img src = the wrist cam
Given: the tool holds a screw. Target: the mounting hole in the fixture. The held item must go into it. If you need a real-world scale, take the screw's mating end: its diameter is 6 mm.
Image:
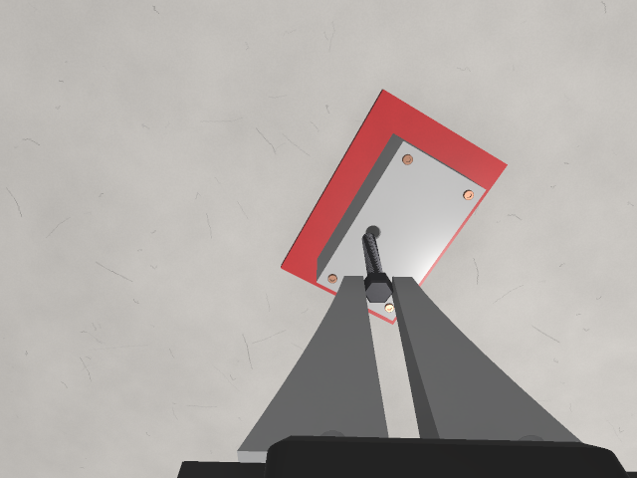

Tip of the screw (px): (368, 238)
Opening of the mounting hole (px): (372, 232)
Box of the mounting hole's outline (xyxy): [365, 225, 379, 239]
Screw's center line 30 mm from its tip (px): (375, 277)
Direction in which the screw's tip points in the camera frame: [0.02, -0.47, 0.88]
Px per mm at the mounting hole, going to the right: 2.3
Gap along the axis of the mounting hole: 7.2 mm
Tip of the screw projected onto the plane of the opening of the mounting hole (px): (367, 232)
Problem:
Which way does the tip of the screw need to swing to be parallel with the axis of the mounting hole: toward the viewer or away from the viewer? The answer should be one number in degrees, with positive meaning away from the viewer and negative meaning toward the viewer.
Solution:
7
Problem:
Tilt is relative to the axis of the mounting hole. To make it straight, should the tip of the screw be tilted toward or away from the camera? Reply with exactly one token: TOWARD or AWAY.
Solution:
AWAY
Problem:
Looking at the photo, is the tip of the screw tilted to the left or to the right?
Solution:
To the right.
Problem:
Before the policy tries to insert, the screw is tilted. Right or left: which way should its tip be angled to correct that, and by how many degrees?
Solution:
Left, 3 degrees
